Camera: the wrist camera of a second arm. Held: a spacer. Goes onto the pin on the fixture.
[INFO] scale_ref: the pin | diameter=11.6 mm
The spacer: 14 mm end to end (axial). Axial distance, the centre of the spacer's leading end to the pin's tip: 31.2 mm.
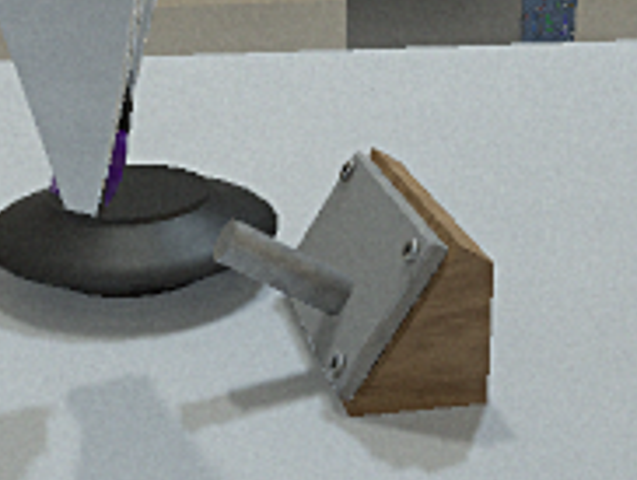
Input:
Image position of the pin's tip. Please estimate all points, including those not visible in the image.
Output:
(224, 239)

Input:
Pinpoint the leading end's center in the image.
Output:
(114, 169)

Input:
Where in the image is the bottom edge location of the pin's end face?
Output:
(214, 260)

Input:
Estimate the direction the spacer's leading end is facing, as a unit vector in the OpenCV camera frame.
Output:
[0.93, 0.27, 0.24]

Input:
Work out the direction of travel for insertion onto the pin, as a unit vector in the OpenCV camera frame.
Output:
[0.88, 0.42, 0.24]

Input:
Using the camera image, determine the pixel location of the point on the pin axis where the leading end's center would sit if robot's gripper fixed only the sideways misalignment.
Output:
(117, 187)

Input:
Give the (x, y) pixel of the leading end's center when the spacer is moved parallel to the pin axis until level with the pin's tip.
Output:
(218, 220)

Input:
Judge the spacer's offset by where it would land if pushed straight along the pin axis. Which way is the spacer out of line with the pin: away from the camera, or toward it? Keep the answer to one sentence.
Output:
It is out of line away from the camera.

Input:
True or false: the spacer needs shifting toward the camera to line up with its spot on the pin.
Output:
True

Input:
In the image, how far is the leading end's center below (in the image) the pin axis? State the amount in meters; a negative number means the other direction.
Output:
-0.0039

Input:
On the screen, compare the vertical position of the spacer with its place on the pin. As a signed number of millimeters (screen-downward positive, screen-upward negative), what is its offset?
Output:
-3.9 mm

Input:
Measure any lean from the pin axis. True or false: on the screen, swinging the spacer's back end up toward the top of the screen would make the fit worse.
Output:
False

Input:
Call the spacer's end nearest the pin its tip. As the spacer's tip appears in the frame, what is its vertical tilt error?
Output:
Tip tilted up
